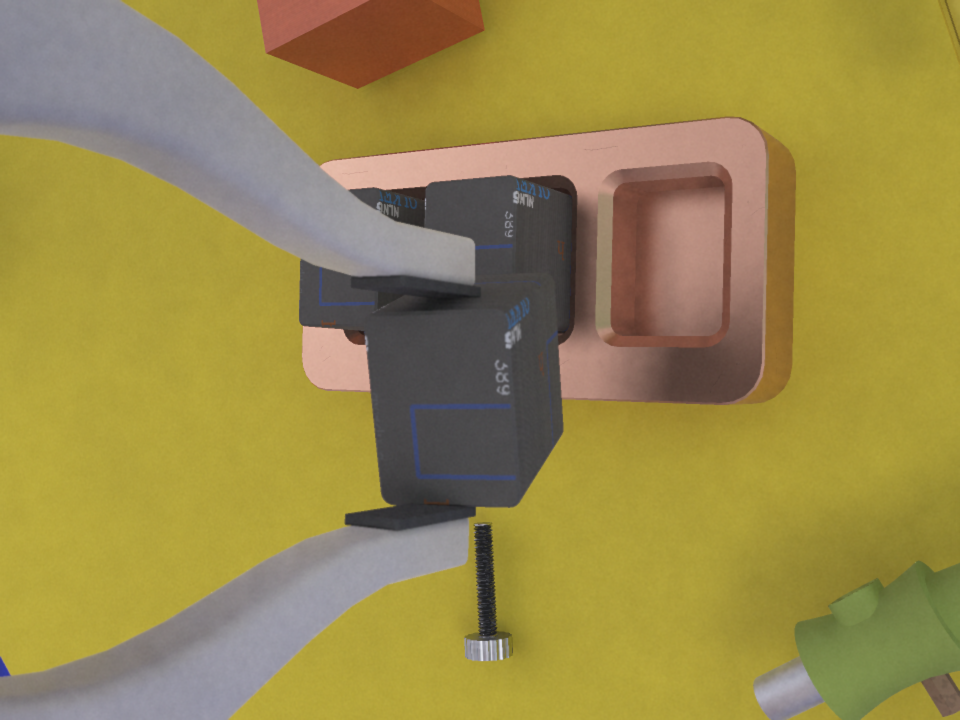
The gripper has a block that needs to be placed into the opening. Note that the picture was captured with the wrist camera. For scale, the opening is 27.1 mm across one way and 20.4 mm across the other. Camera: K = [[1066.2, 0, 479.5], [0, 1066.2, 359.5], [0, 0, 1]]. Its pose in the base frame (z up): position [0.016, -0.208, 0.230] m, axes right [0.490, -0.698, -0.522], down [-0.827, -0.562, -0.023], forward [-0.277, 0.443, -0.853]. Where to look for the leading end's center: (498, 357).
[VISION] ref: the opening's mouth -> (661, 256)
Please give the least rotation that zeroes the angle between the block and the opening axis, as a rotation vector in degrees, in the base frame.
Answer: [-21, 3, 0]
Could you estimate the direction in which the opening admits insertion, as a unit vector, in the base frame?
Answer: [0.00, 0.00, -1.00]
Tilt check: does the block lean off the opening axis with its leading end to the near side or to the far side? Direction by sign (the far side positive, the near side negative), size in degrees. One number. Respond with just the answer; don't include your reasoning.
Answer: 18
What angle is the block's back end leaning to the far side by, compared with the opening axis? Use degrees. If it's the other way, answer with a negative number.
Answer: -18
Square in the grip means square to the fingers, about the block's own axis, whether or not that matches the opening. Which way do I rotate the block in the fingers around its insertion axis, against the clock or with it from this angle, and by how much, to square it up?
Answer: With the clock, 2°
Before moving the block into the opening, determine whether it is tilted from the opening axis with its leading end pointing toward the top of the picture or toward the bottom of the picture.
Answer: Up
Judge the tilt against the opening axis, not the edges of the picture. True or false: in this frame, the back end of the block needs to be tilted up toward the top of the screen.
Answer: True
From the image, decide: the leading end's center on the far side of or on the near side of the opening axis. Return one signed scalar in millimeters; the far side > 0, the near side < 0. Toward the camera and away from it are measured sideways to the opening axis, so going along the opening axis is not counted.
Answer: 9
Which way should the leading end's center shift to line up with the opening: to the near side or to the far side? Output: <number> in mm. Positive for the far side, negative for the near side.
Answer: -9
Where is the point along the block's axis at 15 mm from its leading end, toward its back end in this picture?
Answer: (472, 382)
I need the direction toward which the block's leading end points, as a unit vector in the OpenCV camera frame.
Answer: [0.26, -0.23, 0.94]
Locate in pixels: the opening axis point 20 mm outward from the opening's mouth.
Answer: (613, 242)
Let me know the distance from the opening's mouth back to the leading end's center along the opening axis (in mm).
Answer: 33
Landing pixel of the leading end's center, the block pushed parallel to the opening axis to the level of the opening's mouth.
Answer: (593, 362)
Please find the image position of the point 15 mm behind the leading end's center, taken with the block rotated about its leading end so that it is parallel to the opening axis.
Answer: (444, 354)
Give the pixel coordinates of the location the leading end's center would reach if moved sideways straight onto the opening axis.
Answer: (575, 231)
